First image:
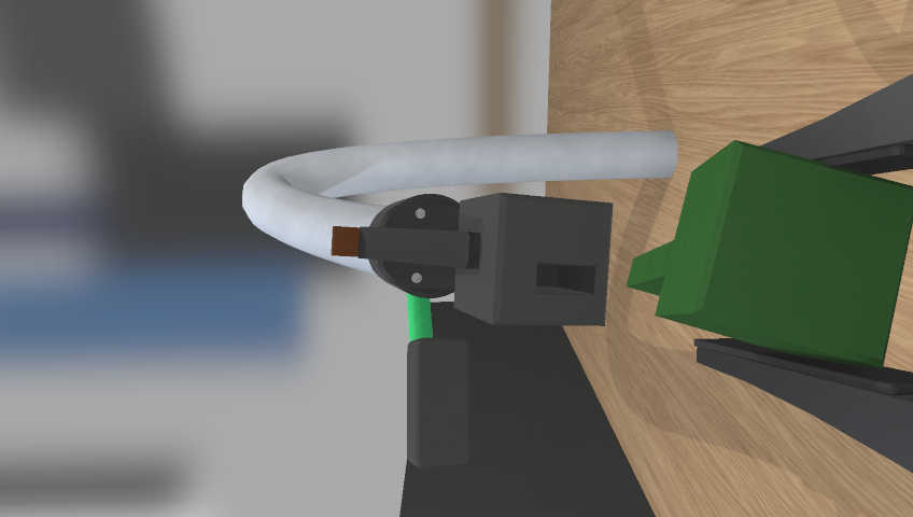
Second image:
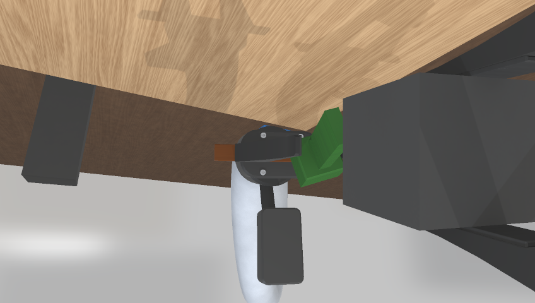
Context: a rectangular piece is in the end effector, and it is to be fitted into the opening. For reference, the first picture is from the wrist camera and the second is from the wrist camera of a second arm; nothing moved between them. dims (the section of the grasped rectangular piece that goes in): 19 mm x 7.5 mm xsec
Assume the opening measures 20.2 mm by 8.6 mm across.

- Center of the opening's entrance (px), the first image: (567, 279)
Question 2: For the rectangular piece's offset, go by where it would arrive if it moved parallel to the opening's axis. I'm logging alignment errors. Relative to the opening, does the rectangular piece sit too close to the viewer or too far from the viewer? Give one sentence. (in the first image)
It sits too far from the viewer.
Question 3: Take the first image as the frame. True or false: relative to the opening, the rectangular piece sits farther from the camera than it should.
True
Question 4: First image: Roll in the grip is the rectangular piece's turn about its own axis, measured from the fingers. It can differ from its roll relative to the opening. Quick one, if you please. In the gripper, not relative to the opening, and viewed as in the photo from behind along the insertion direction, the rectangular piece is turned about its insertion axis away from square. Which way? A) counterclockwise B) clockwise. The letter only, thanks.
B
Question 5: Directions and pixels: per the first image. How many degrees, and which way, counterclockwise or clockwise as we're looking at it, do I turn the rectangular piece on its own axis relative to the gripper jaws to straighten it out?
15 degrees counterclockwise
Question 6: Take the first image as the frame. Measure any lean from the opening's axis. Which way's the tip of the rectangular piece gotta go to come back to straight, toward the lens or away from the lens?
Toward
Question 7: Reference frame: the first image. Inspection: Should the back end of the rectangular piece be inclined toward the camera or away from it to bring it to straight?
The back end should be inclined 21° away from the camera.
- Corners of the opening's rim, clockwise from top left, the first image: (538, 263), (596, 266), (594, 294), (536, 292)
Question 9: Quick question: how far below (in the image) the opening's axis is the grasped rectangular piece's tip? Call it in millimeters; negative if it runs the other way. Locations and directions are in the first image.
-3
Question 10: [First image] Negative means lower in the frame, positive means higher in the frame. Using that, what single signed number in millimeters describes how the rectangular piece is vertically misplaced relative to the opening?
+3 mm
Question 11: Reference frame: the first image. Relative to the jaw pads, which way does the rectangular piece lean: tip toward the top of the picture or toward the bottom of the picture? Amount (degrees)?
7° down
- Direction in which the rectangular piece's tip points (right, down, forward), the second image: [0.09, -0.35, -0.93]
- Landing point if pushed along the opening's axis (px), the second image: (380, 118)
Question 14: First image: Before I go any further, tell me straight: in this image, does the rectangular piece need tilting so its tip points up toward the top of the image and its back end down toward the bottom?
Yes
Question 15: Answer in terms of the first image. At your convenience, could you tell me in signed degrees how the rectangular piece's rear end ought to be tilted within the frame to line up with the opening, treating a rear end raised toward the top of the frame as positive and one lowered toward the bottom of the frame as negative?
-7°
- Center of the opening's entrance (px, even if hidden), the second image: (375, 141)
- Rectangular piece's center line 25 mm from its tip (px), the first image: (708, 273)
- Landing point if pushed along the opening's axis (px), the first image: (593, 273)
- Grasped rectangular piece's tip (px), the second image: (338, 125)
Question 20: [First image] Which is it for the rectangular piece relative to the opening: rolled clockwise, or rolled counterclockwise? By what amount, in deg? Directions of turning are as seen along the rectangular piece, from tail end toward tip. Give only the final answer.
14° clockwise
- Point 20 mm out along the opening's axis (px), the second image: (349, 142)
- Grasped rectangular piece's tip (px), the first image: (667, 282)
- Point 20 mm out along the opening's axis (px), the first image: (603, 285)
